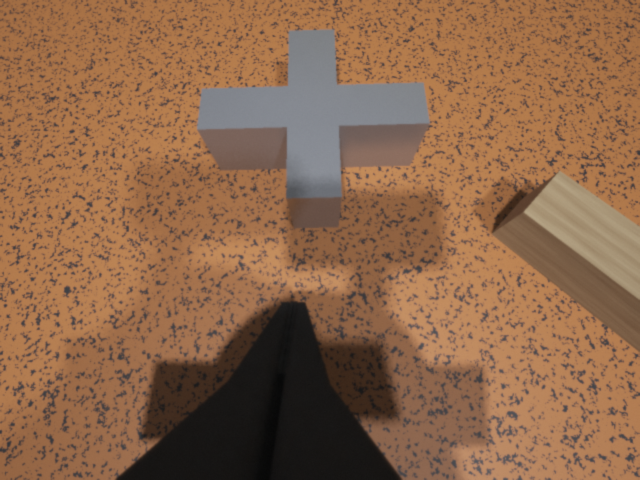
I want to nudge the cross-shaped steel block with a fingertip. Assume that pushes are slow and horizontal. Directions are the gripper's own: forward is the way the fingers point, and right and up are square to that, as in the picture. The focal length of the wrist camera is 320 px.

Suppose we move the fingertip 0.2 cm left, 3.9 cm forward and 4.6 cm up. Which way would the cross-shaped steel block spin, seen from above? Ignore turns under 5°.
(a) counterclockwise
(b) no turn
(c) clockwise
c

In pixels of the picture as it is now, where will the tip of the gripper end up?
[294, 163]

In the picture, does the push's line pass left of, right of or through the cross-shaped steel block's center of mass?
Left of it

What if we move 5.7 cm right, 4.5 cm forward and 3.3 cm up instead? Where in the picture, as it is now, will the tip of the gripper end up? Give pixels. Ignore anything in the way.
[439, 191]

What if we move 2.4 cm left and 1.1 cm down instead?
[226, 348]

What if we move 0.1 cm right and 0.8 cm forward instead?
[299, 308]

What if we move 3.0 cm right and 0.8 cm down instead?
[384, 344]
